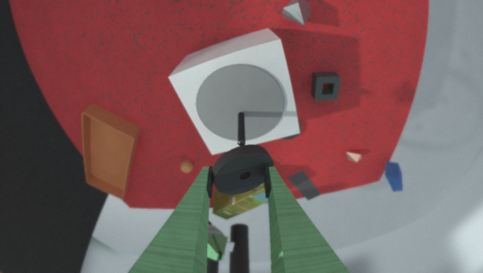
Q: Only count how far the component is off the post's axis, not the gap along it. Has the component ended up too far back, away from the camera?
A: No
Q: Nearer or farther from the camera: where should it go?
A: farther
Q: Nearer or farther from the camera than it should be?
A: nearer
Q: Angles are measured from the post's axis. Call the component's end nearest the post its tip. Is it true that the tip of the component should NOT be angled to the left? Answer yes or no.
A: yes
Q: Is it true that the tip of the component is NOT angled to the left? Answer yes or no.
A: no
